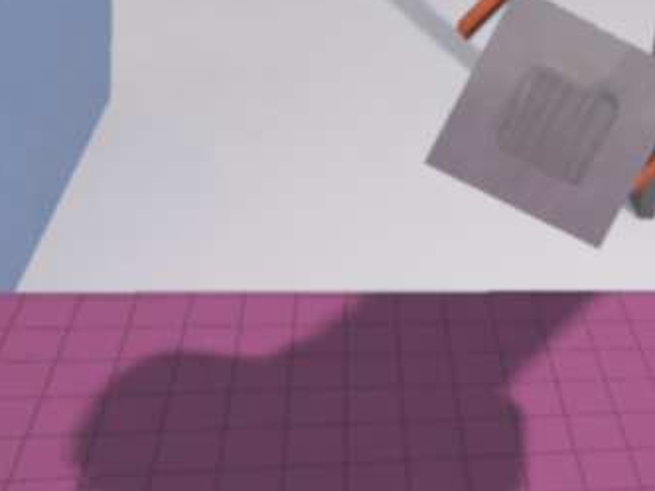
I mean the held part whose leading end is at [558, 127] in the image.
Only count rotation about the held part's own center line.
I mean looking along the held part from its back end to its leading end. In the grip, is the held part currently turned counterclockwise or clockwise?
clockwise
